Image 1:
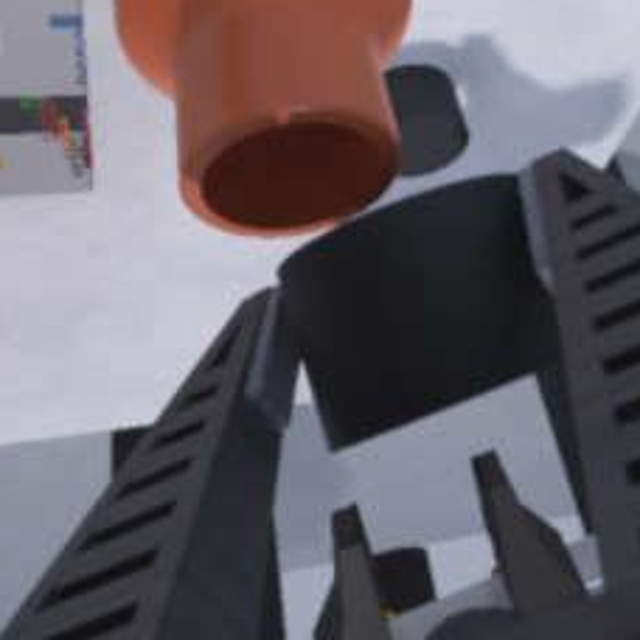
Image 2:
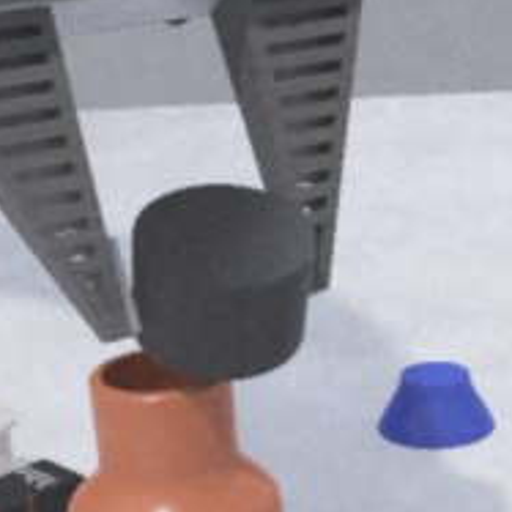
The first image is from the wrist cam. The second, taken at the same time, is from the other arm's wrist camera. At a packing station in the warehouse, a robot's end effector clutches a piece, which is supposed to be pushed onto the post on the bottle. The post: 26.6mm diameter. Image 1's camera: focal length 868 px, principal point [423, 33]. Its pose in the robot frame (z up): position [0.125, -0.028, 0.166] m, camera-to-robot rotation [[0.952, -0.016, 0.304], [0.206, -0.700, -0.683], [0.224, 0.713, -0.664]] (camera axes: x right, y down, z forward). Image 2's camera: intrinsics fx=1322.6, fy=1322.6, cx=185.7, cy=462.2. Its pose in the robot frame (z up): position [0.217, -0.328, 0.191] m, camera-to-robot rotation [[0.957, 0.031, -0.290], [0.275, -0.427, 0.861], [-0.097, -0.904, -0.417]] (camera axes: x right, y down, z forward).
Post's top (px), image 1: [294, 179]
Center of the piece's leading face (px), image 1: [404, 226]
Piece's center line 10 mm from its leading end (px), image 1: [434, 310]
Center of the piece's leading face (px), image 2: [218, 326]
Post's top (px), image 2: [159, 370]
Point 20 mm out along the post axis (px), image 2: [147, 264]
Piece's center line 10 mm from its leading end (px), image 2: [220, 280]
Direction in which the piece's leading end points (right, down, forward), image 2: [-0.03, 0.72, 0.70]
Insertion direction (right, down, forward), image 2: [0.10, 0.90, 0.42]
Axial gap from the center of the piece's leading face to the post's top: 8 mm
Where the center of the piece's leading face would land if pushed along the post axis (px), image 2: [222, 368]
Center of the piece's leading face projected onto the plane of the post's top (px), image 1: [390, 169]
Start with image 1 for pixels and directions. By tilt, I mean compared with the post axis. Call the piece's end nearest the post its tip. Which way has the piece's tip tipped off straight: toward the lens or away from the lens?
Toward the lens, by 19°.
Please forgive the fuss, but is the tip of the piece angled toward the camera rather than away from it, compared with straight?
Yes
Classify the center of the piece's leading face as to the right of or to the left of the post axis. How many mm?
12 mm right
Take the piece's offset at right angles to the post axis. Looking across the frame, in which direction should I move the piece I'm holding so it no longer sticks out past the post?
To the left.
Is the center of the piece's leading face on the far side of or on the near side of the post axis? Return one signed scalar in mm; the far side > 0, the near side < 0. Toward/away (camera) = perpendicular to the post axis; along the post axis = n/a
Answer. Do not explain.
+2
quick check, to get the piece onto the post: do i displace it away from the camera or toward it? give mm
toward the camera, 2 mm
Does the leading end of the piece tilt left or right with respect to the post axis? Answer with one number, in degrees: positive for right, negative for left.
-7
